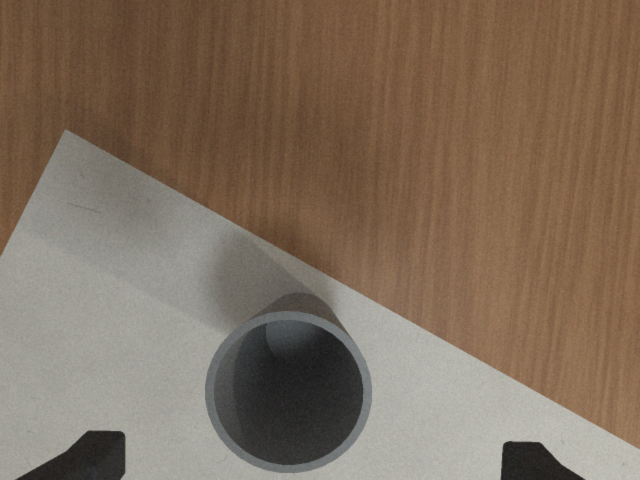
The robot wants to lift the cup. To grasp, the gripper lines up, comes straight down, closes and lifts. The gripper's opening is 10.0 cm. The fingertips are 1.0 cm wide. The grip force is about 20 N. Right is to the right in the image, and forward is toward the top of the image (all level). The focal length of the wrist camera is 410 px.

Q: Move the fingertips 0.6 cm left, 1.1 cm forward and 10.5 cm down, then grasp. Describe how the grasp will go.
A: It's held firmly, and lifts cleanly.

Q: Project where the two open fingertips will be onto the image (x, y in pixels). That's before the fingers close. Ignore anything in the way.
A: (209, 312) and (401, 317)

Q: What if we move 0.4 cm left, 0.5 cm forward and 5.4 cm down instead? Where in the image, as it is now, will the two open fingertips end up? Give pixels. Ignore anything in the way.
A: (178, 359) and (430, 366)

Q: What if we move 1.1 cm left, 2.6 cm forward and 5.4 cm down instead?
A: (161, 306) and (415, 313)

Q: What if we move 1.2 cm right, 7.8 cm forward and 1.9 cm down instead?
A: (185, 163) and (521, 172)

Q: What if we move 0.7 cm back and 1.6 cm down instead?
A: (152, 441) and (476, 450)

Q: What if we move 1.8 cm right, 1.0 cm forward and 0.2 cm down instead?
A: (196, 413) and (565, 423)

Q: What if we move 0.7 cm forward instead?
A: (125, 427) and (501, 437)

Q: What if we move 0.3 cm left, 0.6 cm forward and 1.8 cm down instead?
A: (141, 401) and (465, 409)
